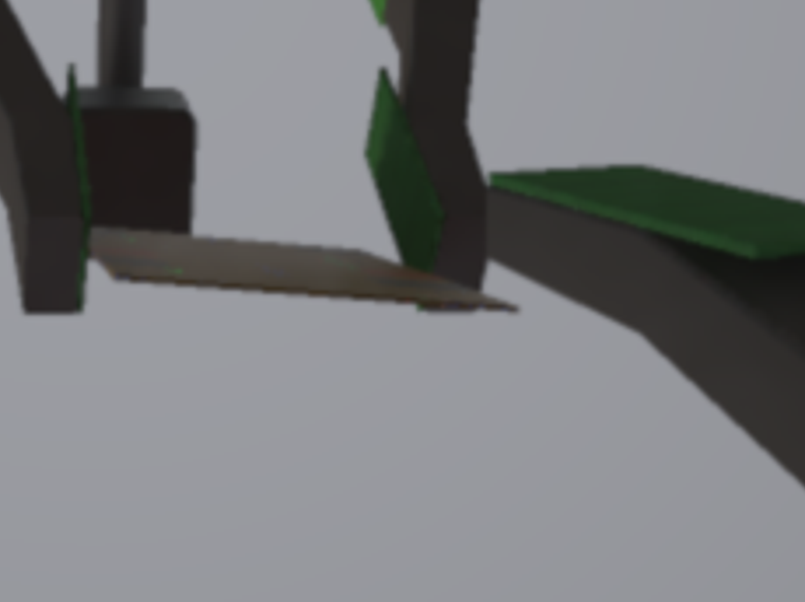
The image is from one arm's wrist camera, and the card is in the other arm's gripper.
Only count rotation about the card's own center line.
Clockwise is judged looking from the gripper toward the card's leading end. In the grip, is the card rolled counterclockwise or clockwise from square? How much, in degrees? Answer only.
counterclockwise, 5 degrees
